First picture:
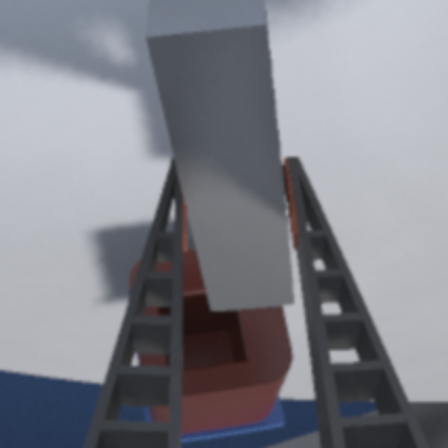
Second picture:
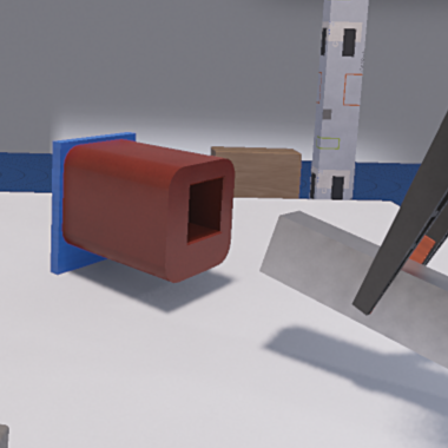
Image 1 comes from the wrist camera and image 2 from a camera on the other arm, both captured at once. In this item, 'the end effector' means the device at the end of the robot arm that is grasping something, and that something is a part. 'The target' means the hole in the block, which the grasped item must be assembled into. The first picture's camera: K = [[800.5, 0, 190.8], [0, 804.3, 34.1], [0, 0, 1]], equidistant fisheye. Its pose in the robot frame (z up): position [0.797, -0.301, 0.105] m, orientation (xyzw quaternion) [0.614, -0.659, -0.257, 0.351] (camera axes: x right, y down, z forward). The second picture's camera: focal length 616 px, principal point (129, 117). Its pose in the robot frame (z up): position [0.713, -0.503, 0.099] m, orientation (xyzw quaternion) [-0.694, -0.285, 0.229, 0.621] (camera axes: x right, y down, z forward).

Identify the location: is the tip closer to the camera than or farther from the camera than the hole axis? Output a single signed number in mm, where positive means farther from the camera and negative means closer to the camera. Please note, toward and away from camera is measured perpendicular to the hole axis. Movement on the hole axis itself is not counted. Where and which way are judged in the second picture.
-11
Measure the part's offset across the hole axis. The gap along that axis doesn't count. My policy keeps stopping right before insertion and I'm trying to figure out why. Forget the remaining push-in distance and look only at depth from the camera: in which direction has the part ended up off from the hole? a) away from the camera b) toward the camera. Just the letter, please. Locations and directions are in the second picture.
b
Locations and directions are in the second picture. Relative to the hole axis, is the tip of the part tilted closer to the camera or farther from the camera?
Closer
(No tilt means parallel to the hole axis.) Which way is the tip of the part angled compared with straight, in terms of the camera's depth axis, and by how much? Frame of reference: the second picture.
Toward the camera, 11°
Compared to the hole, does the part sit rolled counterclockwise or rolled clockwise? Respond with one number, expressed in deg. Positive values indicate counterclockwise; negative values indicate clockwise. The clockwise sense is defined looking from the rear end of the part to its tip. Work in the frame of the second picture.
-9
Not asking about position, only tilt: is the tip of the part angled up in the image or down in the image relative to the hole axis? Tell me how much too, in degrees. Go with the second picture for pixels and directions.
10 deg up
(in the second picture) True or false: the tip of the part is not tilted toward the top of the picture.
False
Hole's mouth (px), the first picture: (201, 329)
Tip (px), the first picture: (251, 273)
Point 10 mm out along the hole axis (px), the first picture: (202, 317)
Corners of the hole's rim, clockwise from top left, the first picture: (157, 298), (233, 287), (247, 360), (167, 371)
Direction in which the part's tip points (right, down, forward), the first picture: [0.15, 0.77, 0.62]
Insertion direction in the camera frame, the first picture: [0.00, 0.63, 0.78]
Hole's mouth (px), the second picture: (206, 209)
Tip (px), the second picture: (279, 239)
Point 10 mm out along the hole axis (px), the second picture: (228, 215)
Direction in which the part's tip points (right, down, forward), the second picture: [-0.78, -0.33, 0.54]
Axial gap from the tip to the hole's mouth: 38 mm
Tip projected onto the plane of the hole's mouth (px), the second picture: (188, 214)
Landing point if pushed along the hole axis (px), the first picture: (242, 323)
